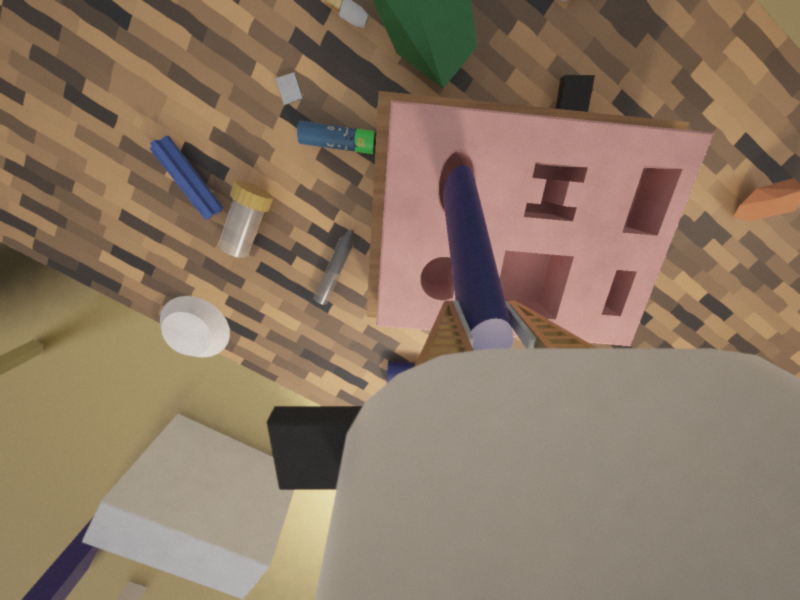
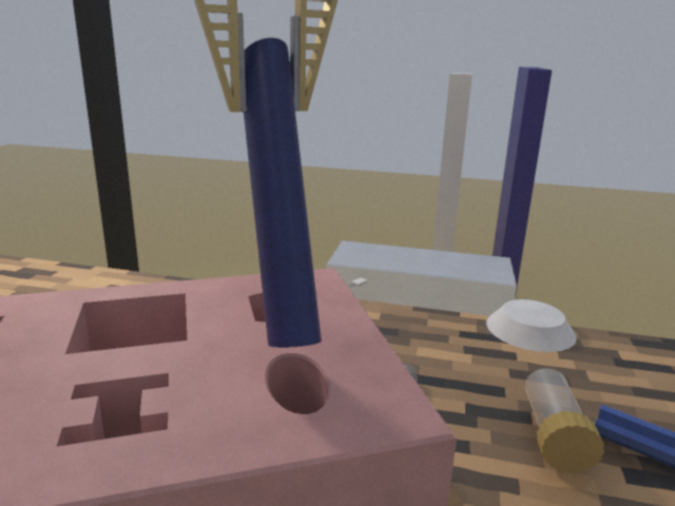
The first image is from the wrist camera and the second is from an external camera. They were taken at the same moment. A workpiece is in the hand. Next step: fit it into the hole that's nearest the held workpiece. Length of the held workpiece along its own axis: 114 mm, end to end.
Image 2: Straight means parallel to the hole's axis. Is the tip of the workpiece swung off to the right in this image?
Yes.
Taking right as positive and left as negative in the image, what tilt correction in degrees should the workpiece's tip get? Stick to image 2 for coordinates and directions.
-6°
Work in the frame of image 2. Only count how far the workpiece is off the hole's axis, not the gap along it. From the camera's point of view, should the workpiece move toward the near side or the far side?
Toward the near side.
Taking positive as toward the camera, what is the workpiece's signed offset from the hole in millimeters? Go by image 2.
-4.7 mm
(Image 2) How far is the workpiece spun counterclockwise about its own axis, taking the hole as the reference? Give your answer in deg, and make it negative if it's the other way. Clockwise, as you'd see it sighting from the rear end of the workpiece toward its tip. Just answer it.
5
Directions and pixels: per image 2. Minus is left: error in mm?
-1.2 mm
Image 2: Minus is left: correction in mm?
1.2 mm
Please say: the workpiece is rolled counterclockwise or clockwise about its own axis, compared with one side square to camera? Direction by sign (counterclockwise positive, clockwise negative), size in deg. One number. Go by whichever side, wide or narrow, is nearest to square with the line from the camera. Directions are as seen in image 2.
15
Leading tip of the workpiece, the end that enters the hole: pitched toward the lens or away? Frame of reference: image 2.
Toward the lens
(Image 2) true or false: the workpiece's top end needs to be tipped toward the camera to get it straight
true
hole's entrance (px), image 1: (456, 183)
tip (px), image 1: (459, 193)
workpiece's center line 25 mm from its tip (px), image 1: (463, 216)
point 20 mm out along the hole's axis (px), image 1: (461, 185)
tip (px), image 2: (294, 342)
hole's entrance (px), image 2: (297, 380)
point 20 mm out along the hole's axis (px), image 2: (297, 335)
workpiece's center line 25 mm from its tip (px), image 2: (287, 278)
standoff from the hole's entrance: 14.1 mm
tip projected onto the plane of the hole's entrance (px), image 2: (294, 373)
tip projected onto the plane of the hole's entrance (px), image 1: (455, 191)
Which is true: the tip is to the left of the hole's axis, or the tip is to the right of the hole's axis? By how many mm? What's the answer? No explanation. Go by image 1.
0.3 mm left
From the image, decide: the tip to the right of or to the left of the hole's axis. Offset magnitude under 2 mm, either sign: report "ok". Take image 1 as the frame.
ok
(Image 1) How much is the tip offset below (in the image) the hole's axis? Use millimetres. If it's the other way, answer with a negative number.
4.8
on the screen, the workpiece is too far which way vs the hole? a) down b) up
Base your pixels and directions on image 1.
a
